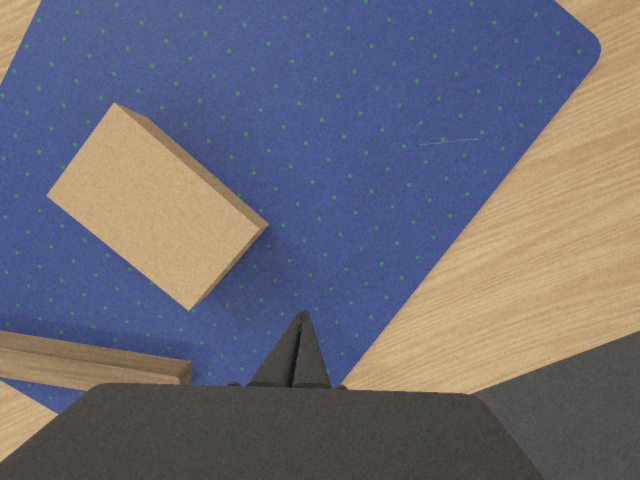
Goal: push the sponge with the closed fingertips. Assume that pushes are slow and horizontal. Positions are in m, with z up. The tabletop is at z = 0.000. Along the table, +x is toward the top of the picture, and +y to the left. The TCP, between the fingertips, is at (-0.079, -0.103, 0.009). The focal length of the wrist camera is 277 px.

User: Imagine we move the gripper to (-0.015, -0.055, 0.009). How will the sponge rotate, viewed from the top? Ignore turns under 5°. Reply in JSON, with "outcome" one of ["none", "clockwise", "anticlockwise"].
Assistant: {"outcome": "anticlockwise"}

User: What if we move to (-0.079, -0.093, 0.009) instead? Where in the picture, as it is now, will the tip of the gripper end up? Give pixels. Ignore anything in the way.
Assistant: (288, 321)
